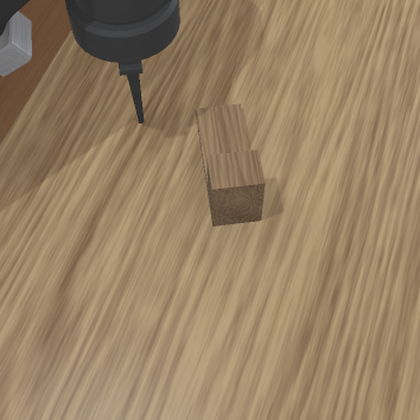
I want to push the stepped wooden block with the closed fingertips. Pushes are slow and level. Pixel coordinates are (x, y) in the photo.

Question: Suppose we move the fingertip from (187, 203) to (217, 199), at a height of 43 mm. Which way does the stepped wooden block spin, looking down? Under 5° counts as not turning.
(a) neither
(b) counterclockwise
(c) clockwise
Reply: b
